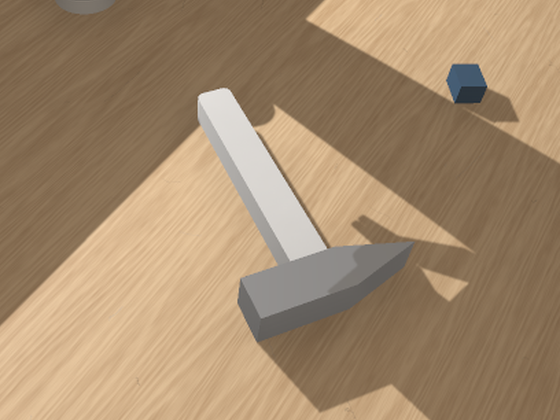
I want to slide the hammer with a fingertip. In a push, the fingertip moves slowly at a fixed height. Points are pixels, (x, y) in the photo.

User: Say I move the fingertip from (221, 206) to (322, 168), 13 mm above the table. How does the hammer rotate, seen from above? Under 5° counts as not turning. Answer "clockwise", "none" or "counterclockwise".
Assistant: clockwise
